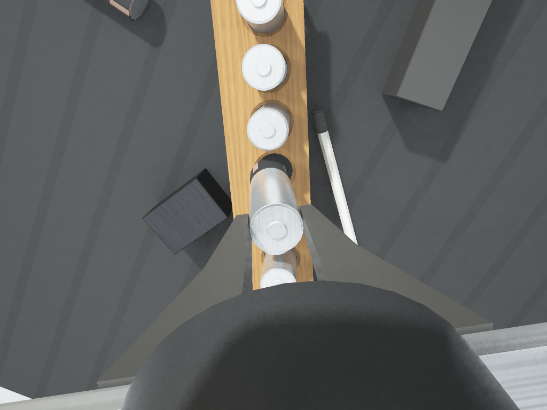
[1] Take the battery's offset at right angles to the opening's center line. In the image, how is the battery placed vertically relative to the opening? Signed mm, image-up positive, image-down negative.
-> +1.9 mm

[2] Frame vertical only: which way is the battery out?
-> Toward the top

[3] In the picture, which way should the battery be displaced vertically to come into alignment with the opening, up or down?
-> Down

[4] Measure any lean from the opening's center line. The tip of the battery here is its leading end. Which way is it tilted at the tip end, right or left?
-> left

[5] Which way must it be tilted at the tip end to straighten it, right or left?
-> right

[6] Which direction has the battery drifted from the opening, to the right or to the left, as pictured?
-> It has drifted to the left.

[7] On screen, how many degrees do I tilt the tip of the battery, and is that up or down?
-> 2°, down

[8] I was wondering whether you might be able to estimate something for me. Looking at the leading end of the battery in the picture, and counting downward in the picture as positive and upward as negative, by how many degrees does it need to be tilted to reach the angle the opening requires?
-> +2°
